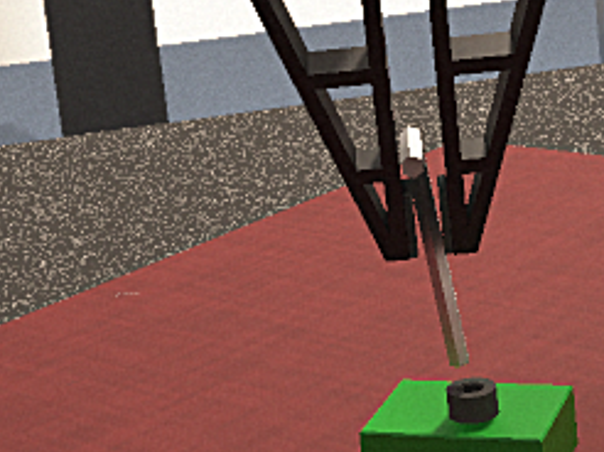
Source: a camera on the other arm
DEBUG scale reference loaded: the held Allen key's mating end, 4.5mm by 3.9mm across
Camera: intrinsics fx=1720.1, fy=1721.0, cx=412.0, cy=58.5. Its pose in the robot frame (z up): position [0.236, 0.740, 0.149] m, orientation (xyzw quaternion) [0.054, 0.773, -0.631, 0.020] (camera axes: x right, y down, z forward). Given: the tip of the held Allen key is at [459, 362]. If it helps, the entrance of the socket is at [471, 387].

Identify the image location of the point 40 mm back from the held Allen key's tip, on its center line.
[417, 172]

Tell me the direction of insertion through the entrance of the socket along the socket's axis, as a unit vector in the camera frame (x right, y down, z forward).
[0.10, 0.97, 0.20]

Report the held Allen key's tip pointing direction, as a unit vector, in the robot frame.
[-0.11, -0.03, -0.99]

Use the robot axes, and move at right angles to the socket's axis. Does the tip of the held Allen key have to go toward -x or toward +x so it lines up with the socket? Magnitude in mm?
-x, 2 mm

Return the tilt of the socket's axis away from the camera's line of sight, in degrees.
67°

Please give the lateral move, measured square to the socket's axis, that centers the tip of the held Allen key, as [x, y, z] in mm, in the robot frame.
[-1.6, 3.6, 0.0]

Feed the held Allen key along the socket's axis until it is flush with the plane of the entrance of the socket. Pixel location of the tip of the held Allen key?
[461, 381]

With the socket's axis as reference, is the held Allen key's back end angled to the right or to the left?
left

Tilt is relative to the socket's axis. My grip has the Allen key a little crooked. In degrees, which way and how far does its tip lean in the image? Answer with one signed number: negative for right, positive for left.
-6°

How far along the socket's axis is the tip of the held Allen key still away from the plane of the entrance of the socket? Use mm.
4 mm

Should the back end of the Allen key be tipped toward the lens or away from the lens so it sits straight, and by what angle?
Away from the lens, 2°

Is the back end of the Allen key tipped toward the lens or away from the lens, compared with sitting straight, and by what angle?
Toward the lens, 2°

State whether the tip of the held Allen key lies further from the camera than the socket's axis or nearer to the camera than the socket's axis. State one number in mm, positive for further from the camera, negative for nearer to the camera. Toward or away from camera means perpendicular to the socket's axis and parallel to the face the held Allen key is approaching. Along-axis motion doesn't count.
4

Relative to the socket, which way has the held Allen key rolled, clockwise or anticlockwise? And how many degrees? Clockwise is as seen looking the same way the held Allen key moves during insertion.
Unclear from this view: somewhere between 0° and 50° anticlockwise. I'd look again from closer, or from another side.

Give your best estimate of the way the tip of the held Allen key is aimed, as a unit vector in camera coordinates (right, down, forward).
[0.21, 0.95, 0.24]

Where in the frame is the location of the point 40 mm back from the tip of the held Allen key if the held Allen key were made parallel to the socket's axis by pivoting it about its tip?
[440, 166]
